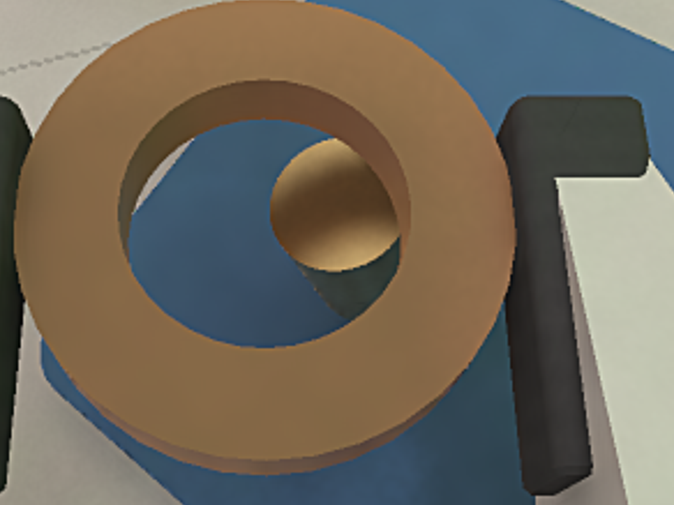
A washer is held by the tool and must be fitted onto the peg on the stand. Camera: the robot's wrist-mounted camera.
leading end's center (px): [264, 238]
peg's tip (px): [338, 202]
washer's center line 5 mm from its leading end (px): [264, 214]
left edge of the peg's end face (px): [269, 210]
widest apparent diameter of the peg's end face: 145 px
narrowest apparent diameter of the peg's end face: 128 px
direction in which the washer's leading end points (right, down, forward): [0.00, 0.41, 0.91]
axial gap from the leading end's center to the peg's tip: 11.8 mm
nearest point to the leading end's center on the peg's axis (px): [307, 147]
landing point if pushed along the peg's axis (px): [301, 284]
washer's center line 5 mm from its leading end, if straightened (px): [245, 215]

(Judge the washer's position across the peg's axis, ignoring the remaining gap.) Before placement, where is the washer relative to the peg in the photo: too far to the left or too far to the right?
It's too far to the left.

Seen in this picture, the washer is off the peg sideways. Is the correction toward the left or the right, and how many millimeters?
Toward the right, 3.8 mm

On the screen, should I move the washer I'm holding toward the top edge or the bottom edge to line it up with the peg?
top

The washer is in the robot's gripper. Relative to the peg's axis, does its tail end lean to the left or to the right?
right

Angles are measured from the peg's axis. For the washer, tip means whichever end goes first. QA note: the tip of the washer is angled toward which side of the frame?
Left
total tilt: 17 degrees
